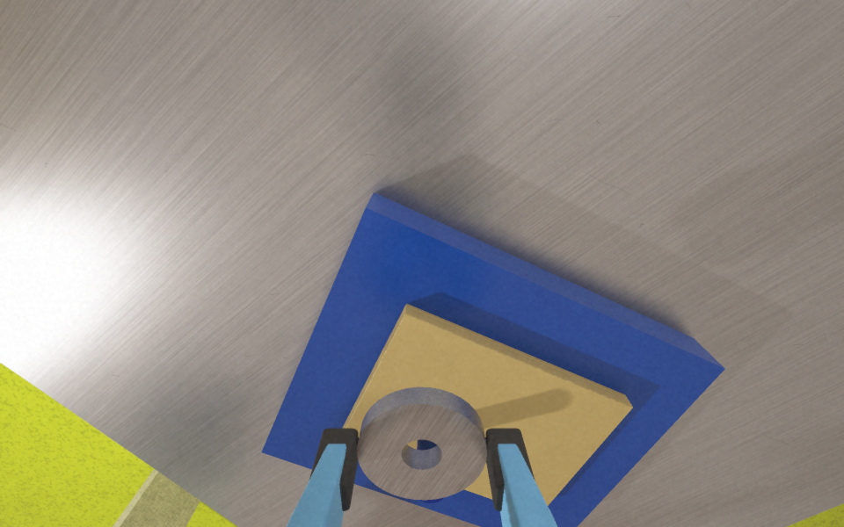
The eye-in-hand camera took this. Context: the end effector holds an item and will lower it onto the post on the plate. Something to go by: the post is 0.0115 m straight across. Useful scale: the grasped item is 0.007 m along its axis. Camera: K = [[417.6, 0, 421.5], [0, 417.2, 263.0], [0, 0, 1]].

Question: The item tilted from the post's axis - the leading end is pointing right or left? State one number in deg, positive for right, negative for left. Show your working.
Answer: Leading end at [422, 435]
10 mm back along its center line: [421, 462]
If it were straight, that would be at [421, 462]
The difference has a component of 0.0 px left
At about 3.44 px/mm, that's 0.0 / 3.44 = 0.0 mm
Its back end leans asin(0.0 / 10) = 0° that way
Final answer: 0
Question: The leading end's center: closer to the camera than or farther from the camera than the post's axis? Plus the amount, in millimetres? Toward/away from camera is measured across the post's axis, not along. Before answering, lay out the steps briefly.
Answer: Leading end at [422, 435], post at [430, 492]
Gap along the axis ≈ 10.5 mm
Pushed straight on, it lands at [422, 411]
Its miss has a component of 80.8 px closer to the camera
Scale that way ≈ 2.08 px/mm
Offset = 80.8 / 2.08 = 38.8 mm
Final answer: 38.8 mm closer
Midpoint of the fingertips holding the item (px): [421, 440]
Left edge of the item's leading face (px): [360, 434]
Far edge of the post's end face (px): [430, 503]
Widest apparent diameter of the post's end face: 31 px
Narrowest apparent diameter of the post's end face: 21 px
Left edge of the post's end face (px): [415, 492]
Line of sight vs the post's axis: 52°
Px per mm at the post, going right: 2.7
